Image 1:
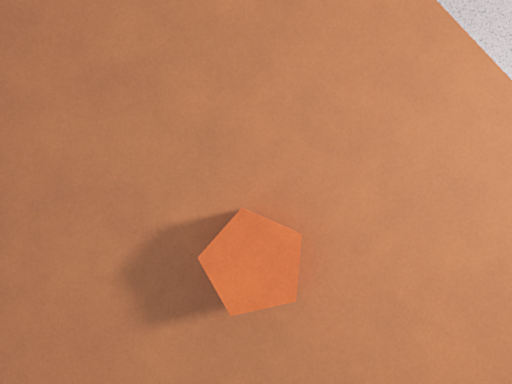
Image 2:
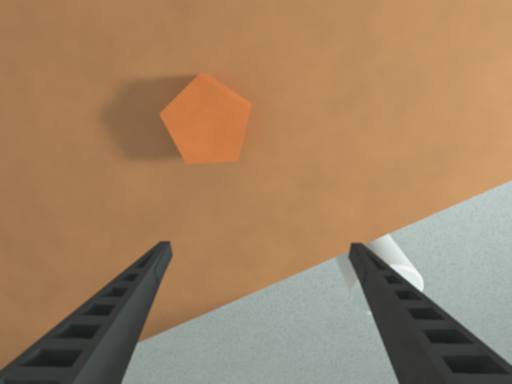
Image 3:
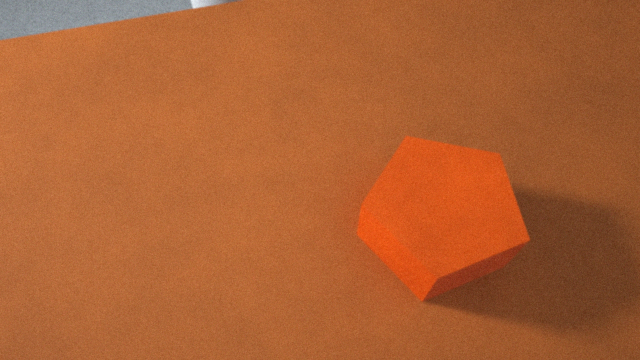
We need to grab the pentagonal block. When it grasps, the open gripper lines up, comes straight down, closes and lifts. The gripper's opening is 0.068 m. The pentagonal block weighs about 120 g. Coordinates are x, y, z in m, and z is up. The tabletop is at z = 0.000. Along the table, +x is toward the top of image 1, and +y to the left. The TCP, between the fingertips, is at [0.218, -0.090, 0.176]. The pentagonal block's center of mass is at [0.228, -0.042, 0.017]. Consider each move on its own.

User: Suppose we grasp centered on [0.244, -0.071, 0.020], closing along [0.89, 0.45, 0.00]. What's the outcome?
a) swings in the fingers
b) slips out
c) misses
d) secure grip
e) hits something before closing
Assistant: b

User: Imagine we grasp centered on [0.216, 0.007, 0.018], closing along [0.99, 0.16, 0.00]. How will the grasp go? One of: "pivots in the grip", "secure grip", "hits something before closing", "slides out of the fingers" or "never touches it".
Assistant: never touches it

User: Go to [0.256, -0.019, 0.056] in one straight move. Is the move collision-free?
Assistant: Yes

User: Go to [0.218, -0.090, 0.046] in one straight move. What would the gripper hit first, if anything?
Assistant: Nothing
